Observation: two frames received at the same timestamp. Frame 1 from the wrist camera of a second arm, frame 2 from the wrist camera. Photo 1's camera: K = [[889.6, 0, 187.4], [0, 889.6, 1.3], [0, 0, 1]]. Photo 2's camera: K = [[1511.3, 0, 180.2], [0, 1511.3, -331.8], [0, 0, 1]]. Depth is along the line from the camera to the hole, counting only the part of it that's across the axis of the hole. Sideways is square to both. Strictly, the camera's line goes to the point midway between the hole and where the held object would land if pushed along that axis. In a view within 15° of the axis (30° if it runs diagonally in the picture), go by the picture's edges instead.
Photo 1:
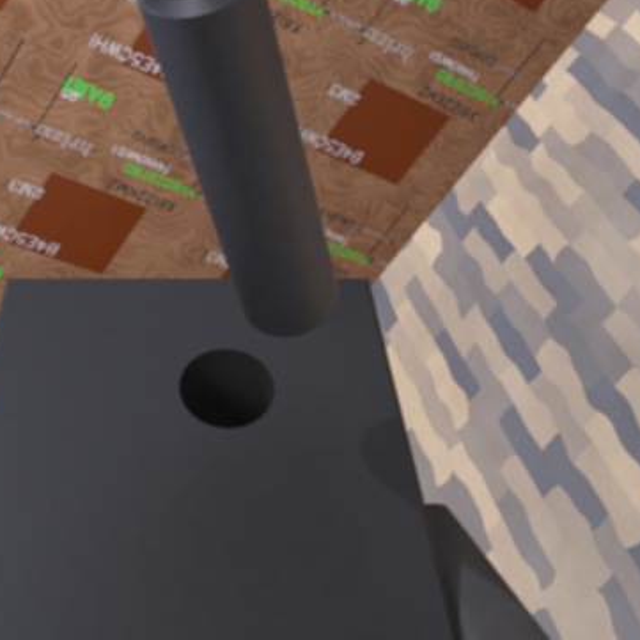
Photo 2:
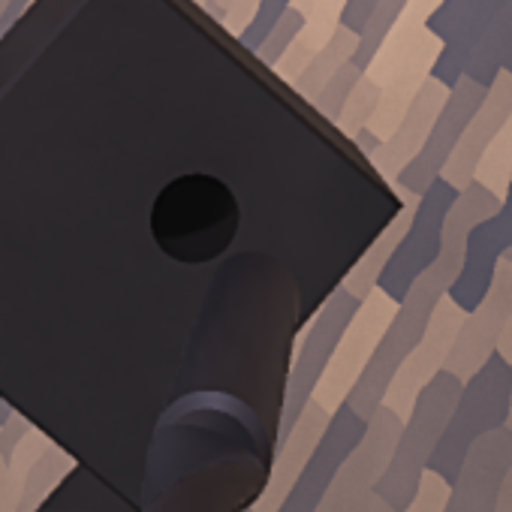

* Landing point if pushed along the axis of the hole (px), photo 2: (235, 252)
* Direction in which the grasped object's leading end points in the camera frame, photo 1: [0.24, 0.81, 0.54]
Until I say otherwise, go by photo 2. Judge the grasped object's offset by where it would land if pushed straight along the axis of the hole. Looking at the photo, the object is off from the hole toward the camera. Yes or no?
No
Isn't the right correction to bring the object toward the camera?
Yes
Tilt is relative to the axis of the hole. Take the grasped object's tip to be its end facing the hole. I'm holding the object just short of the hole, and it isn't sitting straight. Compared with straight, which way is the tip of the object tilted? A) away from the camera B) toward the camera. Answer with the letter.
A
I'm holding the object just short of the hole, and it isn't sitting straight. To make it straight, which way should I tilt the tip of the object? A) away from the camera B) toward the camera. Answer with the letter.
B
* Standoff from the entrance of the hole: 9 mm
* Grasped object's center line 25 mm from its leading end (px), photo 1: (216, 45)
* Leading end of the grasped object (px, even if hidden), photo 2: (254, 296)
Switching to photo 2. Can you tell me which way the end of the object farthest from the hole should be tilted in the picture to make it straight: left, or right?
Right
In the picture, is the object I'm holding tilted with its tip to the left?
No
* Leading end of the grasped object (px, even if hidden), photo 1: (290, 300)
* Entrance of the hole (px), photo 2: (194, 218)
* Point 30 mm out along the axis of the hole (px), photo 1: (235, 70)
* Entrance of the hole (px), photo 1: (226, 386)
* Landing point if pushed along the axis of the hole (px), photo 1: (284, 386)
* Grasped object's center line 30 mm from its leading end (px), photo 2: (210, 454)
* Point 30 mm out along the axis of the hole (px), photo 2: (255, 375)
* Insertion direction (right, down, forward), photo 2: [-0.13, 0.01, 0.99]
